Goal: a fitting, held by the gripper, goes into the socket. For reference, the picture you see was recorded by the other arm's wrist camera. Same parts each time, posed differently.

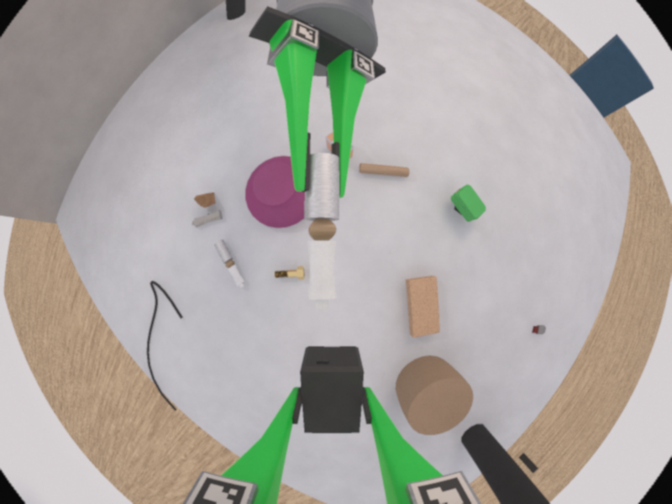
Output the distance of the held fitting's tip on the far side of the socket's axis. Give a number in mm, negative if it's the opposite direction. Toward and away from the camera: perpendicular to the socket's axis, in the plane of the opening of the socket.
-0.3
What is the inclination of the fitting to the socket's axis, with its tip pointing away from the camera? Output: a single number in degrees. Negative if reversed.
-4

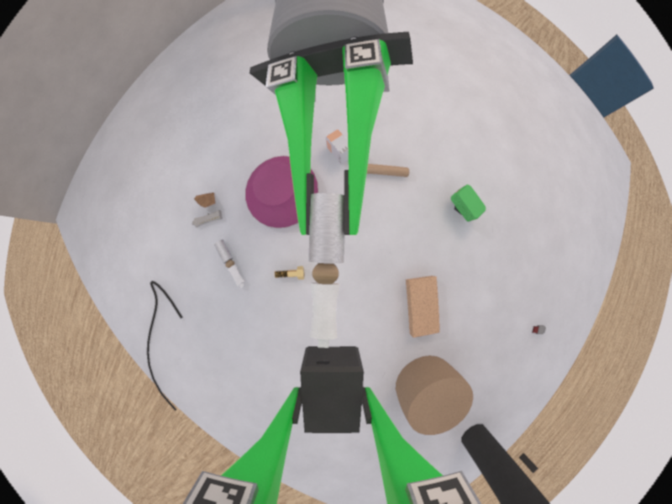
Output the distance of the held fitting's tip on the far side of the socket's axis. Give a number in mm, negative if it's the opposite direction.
0.1
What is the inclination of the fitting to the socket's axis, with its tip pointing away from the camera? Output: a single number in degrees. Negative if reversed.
-1

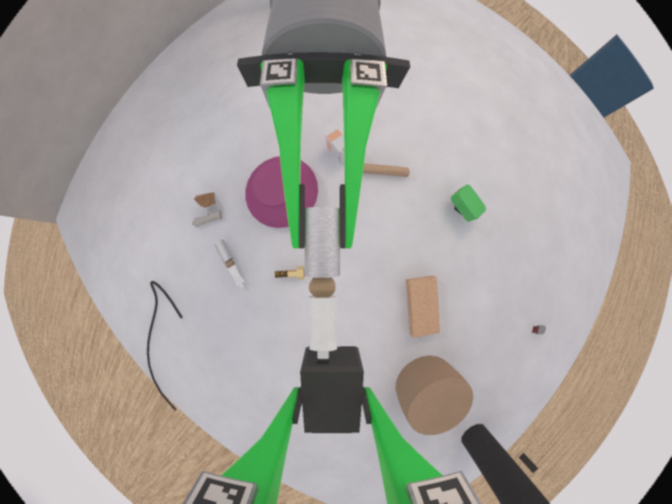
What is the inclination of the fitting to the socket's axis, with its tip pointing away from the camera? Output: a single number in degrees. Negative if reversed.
0

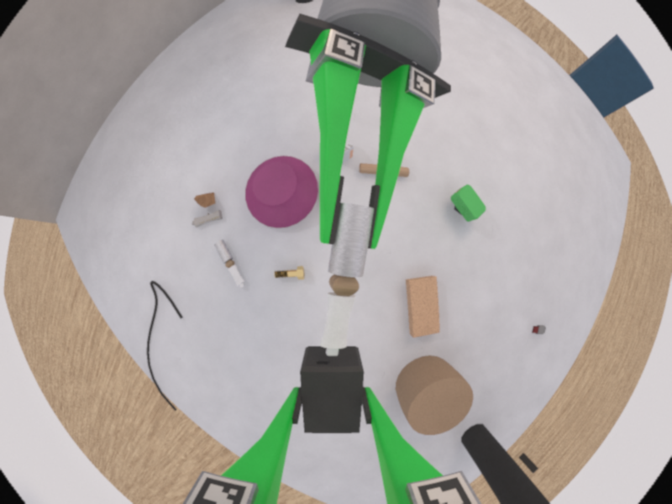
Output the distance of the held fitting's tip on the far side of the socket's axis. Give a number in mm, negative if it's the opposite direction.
0.1
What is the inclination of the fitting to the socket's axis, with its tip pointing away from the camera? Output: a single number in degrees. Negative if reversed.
3
